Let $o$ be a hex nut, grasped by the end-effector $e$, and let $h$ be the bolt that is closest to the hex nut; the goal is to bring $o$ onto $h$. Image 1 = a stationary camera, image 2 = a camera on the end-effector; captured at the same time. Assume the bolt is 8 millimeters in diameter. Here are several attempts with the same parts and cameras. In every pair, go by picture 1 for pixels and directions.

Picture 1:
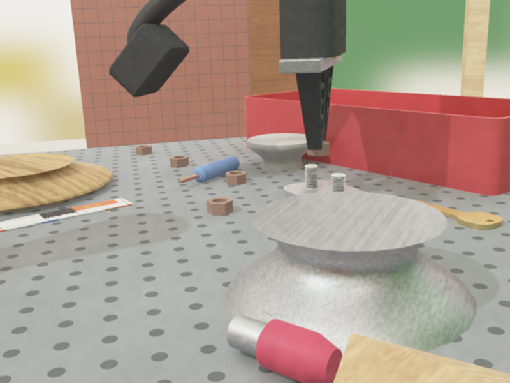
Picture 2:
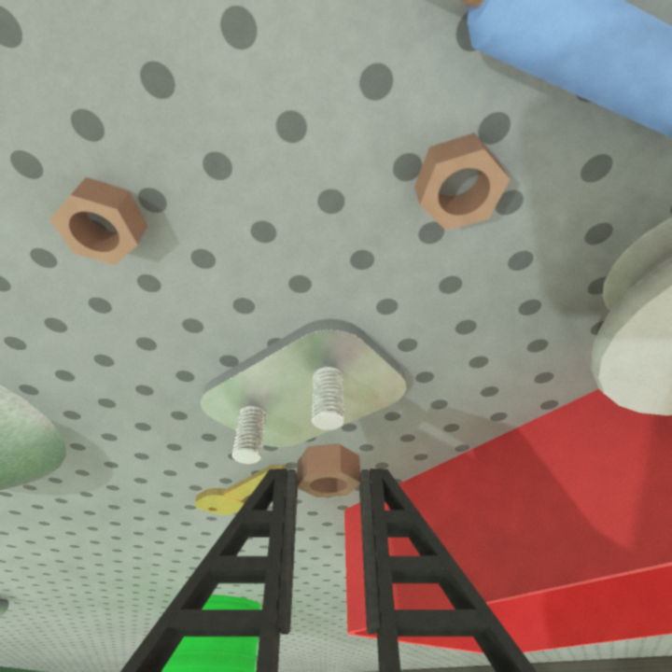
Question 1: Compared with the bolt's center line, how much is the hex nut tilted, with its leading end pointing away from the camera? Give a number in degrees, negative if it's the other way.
-1
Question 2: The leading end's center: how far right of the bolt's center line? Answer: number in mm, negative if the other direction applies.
+4
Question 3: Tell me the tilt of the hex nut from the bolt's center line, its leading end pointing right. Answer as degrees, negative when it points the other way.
-1
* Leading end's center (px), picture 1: (318, 154)
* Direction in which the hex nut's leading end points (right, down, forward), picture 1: [0.02, 0.97, 0.25]

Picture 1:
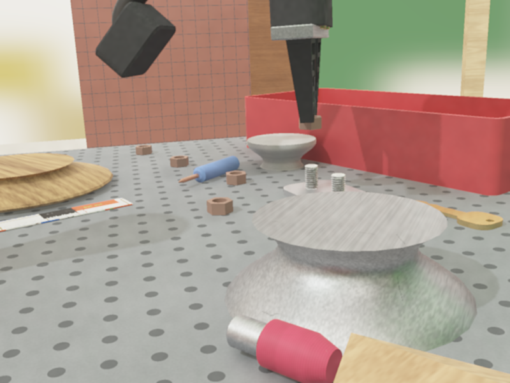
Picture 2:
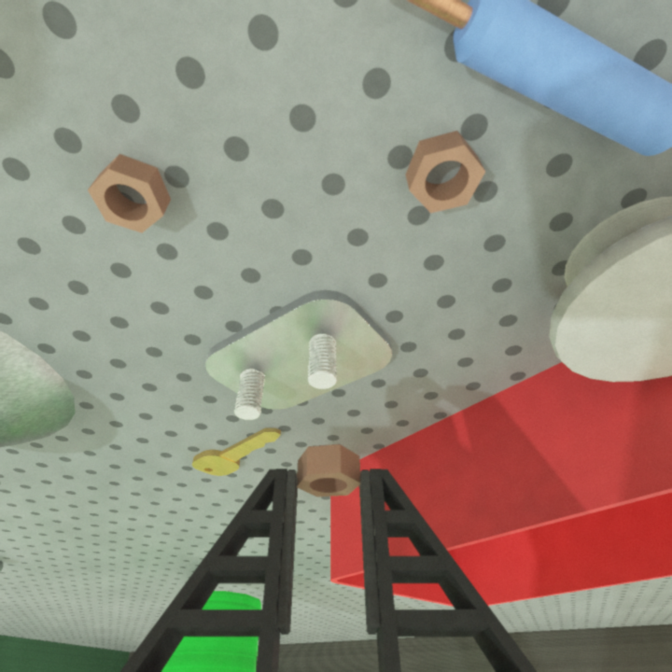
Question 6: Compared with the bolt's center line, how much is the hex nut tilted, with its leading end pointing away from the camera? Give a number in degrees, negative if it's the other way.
0
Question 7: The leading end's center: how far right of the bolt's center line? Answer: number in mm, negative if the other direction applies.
-1
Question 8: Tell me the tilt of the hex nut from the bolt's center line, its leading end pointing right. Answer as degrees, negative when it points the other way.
0
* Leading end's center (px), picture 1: (310, 128)
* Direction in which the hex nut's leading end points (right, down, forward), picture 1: [0.04, 0.97, 0.26]

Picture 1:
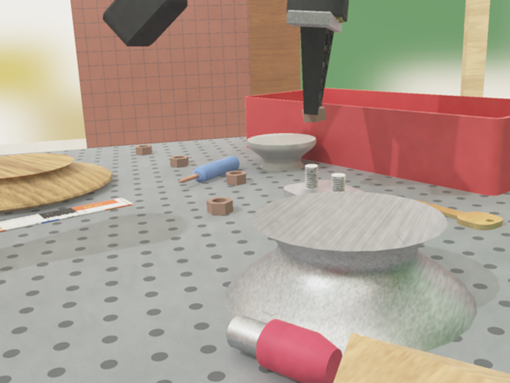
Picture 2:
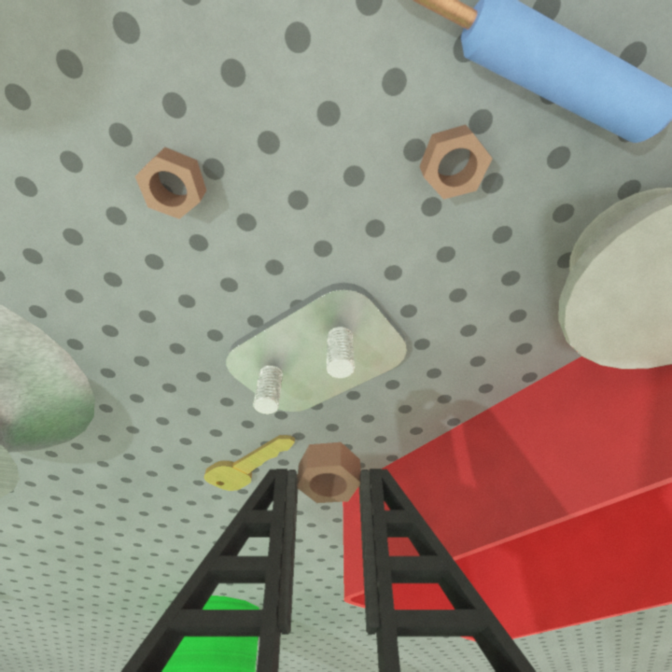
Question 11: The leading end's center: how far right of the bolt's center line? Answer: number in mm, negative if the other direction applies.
+2
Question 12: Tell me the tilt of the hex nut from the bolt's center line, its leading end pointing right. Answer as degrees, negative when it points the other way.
+7
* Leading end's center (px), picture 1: (314, 120)
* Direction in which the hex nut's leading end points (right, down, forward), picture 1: [0.16, 0.95, 0.25]

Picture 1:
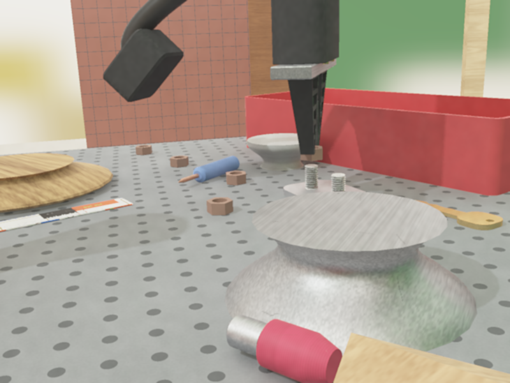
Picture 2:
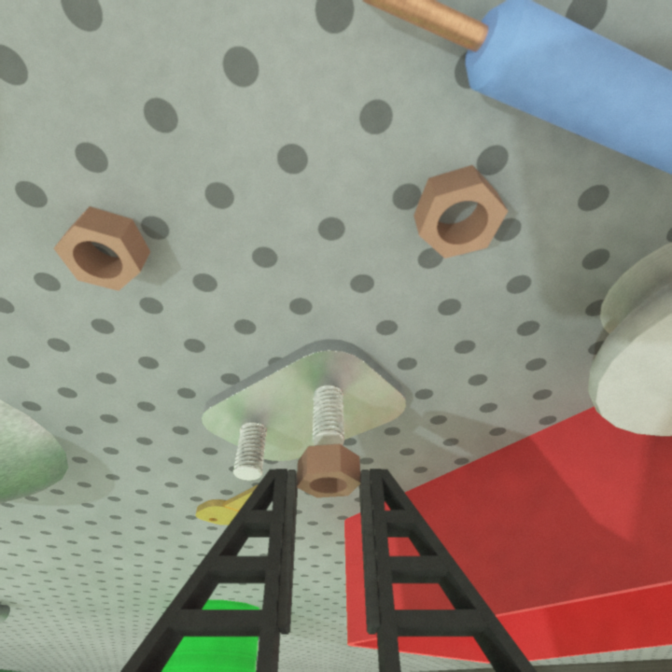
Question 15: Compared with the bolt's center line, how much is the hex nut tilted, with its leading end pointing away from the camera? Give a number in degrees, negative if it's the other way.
0
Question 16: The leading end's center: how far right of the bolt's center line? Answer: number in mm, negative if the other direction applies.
0
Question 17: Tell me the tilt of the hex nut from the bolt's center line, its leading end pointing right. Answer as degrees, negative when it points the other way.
0
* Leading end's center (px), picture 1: (311, 158)
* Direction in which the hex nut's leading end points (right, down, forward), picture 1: [0.04, 0.97, 0.26]
